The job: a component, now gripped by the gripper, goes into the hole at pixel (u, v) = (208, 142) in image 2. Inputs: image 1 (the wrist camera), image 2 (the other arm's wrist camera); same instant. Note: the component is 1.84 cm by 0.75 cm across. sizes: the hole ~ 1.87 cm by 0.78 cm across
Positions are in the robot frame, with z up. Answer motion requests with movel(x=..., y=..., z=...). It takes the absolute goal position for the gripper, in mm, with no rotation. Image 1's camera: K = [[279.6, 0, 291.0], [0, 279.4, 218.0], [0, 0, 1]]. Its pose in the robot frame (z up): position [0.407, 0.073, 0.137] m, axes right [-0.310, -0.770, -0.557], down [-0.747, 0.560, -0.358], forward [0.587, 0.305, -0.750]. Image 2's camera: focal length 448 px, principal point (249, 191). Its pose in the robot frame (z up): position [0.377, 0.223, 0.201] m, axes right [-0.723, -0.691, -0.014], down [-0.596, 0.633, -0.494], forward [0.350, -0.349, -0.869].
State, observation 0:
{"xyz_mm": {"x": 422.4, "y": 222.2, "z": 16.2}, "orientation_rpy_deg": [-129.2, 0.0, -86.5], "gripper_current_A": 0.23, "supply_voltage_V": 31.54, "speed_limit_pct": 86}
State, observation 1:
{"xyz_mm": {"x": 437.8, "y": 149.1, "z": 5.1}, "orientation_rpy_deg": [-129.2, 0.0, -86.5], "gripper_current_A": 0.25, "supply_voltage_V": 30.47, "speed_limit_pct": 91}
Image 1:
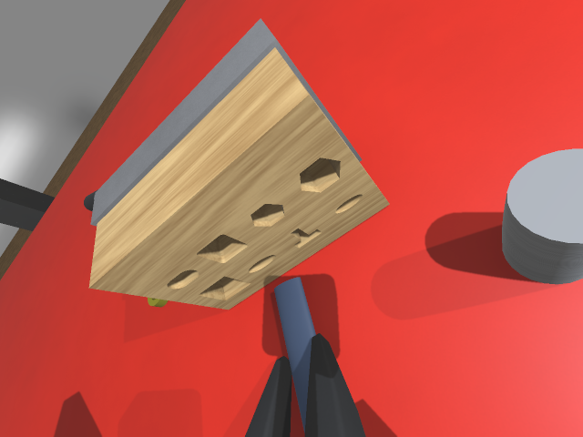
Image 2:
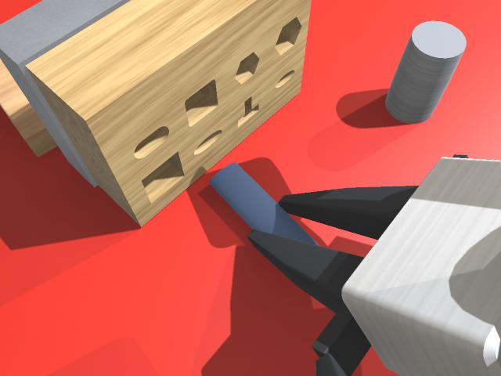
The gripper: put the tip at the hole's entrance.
movel(x=445.9, y=149.3, z=24.6)

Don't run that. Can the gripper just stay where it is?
movel(x=437.8, y=149.1, z=5.1)

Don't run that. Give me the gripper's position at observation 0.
{"x": 422.4, "y": 222.2, "z": 16.2}

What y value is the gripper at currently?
149.1 mm
